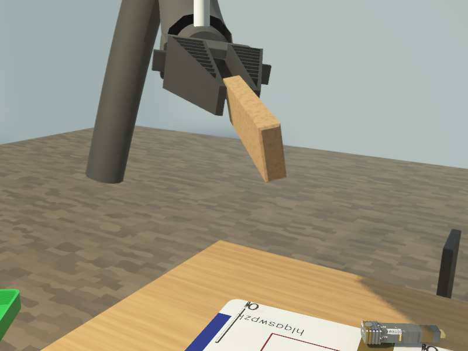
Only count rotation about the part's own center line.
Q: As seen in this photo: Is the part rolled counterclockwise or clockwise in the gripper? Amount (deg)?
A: Counterclockwise, 18.5°
